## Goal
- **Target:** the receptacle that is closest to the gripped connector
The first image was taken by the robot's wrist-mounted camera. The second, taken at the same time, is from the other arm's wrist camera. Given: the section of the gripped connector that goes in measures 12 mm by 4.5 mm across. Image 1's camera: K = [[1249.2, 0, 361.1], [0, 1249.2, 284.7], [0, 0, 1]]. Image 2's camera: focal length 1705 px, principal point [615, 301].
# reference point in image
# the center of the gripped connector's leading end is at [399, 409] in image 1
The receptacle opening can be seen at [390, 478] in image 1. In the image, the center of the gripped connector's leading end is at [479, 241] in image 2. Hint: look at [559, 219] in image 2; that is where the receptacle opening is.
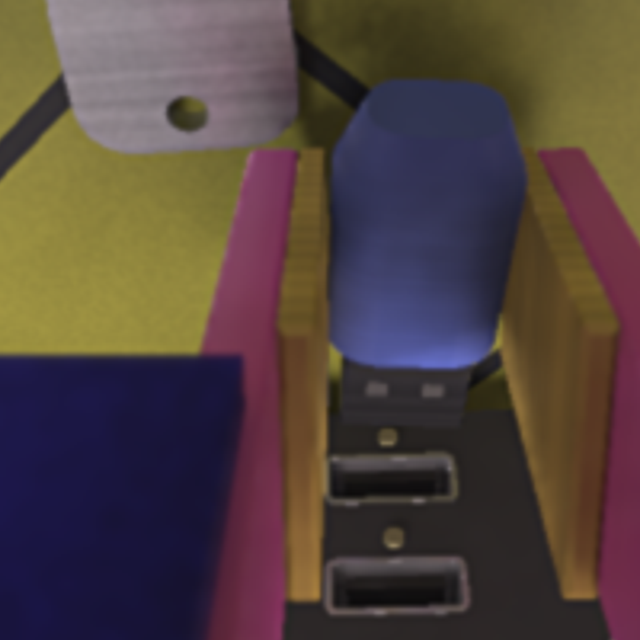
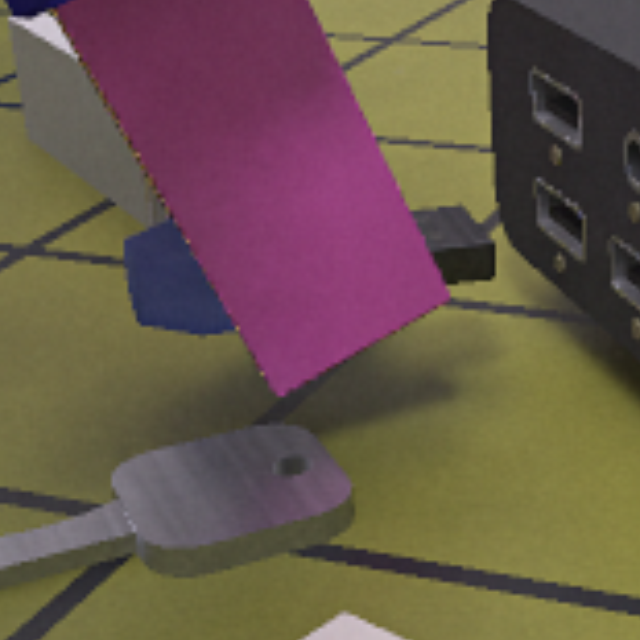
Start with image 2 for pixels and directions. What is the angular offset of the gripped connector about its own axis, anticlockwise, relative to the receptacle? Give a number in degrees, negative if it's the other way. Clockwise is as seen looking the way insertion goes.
-1
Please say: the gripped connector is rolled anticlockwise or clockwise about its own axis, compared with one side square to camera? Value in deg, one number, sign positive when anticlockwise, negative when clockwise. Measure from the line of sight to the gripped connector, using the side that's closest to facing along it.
-23
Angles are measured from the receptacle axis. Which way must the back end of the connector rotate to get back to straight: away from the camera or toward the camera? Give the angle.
Toward the camera, 2°
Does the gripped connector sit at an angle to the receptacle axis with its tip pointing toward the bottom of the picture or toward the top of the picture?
down
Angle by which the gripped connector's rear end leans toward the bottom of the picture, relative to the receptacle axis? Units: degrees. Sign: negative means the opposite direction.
-4
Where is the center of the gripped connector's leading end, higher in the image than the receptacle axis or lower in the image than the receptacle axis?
lower
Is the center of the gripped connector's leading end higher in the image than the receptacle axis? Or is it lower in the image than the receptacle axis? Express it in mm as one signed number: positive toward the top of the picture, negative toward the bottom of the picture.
-0.8
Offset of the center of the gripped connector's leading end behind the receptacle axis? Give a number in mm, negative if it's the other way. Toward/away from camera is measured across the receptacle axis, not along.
1.2
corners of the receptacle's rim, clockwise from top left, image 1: [329, 460], [449, 457], [453, 496], [329, 499]
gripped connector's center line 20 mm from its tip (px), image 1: [417, 265]
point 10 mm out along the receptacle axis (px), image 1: [391, 414]
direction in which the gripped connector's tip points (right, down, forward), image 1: [-0.06, 0.70, 0.71]
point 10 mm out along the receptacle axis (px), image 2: [475, 234]
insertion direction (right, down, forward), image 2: [0.91, -0.18, 0.38]
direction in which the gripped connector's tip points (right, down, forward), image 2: [0.93, -0.12, 0.35]
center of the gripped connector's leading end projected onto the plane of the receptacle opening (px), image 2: [557, 226]
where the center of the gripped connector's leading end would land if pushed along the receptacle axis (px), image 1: [397, 468]
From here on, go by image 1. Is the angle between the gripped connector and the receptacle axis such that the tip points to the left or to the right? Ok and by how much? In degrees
left, 3°
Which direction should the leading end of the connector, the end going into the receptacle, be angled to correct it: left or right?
right
